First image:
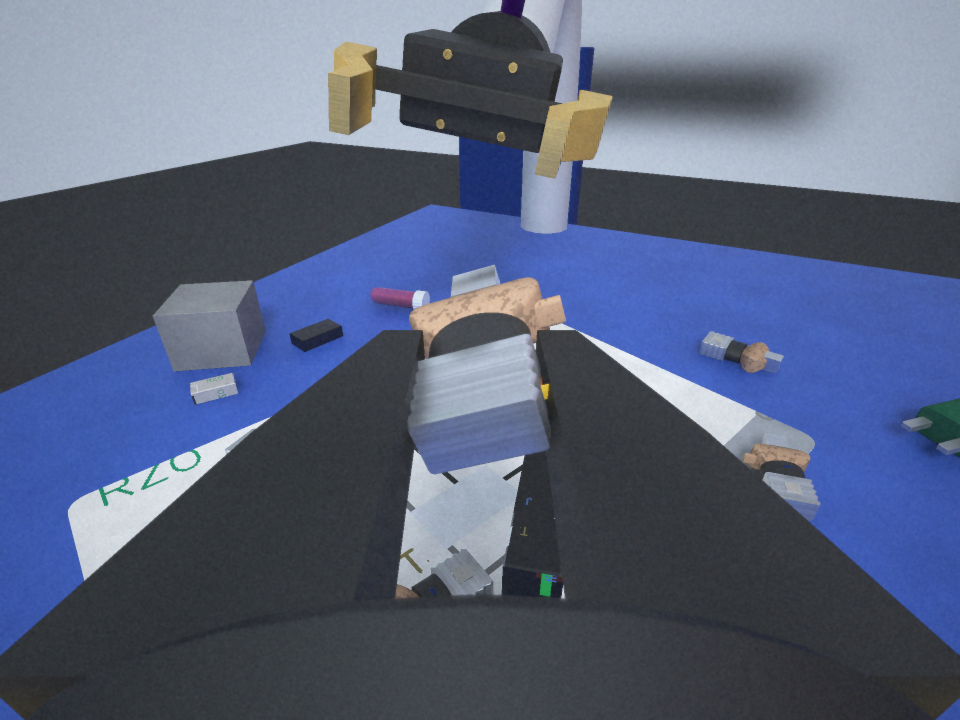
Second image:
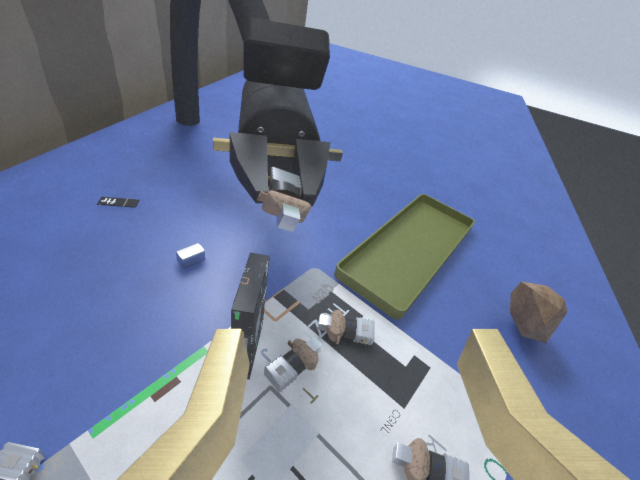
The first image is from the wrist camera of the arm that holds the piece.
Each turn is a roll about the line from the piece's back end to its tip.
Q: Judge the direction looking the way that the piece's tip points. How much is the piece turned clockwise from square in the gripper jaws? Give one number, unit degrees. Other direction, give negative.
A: -17
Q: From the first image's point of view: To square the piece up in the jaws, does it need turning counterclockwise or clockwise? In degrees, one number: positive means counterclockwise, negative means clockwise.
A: -17
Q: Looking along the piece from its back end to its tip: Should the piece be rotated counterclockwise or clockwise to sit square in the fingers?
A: Clockwise
